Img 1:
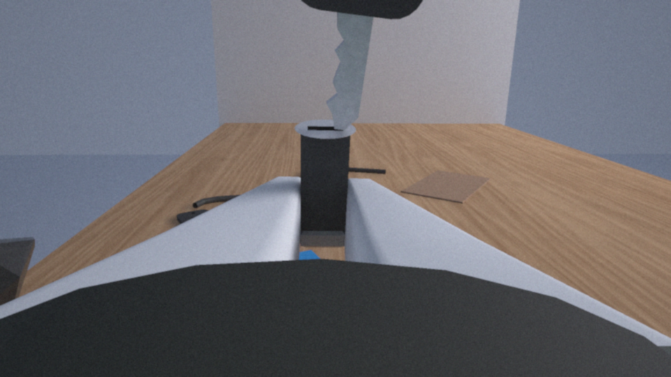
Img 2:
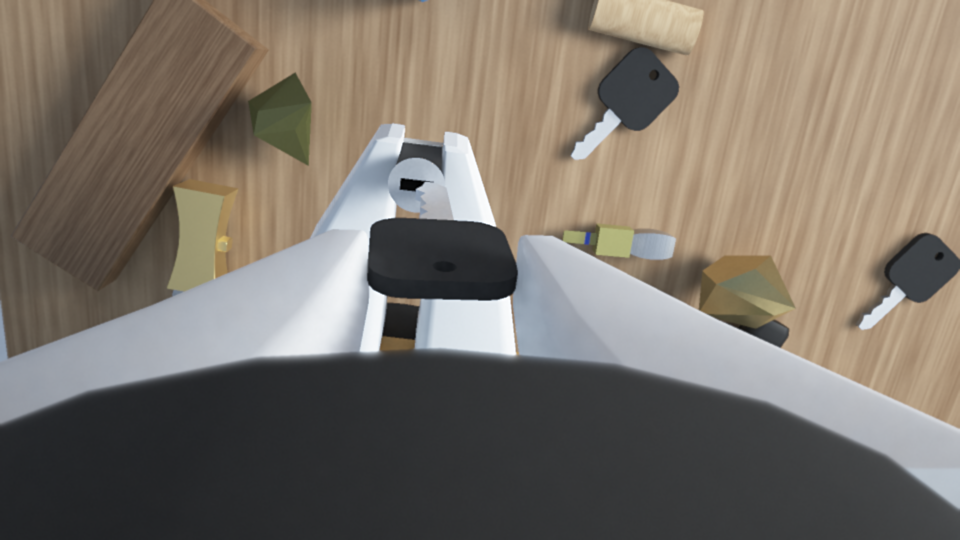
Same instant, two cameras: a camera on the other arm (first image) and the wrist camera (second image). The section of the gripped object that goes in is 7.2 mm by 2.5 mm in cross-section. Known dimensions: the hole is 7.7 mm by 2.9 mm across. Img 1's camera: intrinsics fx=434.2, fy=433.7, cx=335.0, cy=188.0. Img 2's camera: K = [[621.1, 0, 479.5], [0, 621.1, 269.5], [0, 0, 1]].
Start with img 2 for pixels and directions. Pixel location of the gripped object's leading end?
(429, 187)

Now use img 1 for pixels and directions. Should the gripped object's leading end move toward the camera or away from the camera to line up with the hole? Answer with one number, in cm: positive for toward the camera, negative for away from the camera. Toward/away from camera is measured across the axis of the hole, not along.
0.02

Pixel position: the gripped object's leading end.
(339, 127)

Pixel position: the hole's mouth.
(325, 128)

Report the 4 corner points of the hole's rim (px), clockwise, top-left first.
(307, 126), (342, 126), (343, 131), (307, 130)

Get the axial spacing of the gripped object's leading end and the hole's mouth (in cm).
0.02

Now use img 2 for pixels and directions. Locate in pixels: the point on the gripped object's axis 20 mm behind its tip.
(435, 221)

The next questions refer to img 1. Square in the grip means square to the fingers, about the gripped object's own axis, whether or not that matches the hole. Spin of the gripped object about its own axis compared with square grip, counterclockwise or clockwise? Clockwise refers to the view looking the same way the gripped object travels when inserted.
clockwise

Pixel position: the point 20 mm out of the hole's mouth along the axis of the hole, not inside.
(327, 30)

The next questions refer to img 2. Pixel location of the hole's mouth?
(416, 185)

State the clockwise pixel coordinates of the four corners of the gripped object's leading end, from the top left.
(425, 181), (434, 182), (433, 192), (424, 192)

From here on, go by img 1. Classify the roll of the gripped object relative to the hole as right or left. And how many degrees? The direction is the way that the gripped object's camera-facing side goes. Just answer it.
2° right

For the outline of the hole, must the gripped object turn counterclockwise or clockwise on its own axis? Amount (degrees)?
2° clockwise

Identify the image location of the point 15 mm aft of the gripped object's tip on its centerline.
(348, 56)

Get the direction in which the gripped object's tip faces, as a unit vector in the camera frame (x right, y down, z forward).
[-0.12, 0.90, 0.42]

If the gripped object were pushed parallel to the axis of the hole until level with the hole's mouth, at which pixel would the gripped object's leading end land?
(339, 128)

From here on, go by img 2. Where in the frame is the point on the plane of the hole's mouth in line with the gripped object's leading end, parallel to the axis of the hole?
(429, 187)

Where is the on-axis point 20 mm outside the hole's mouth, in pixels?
(411, 218)
